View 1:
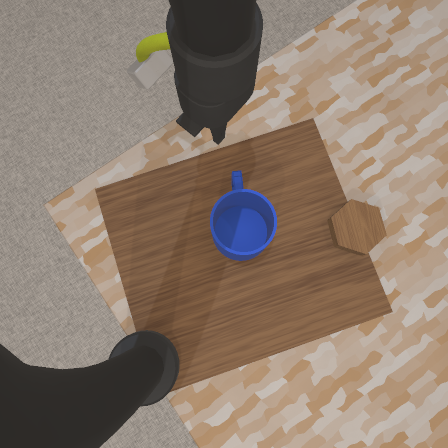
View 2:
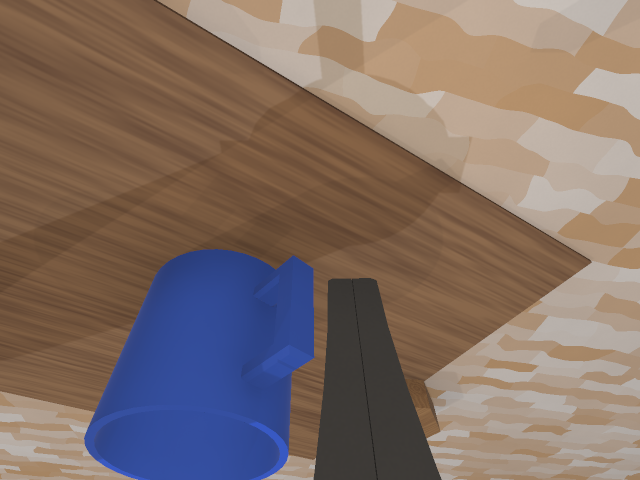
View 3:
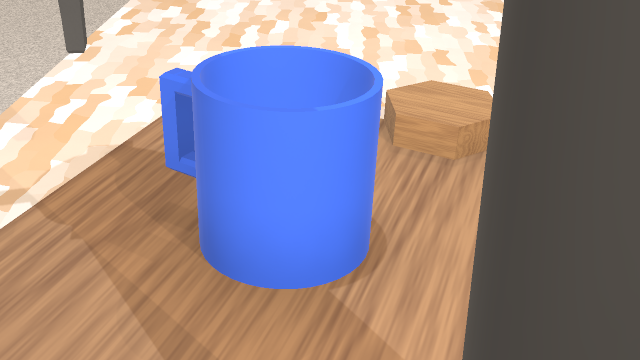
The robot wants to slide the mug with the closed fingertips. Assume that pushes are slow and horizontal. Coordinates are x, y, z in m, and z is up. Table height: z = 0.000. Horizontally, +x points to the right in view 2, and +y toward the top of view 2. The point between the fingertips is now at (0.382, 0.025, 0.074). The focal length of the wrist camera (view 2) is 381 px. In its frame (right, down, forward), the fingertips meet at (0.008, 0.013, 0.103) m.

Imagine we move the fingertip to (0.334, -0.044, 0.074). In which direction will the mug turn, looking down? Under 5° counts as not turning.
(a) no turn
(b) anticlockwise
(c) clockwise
a

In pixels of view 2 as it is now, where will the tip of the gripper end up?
(219, 413)
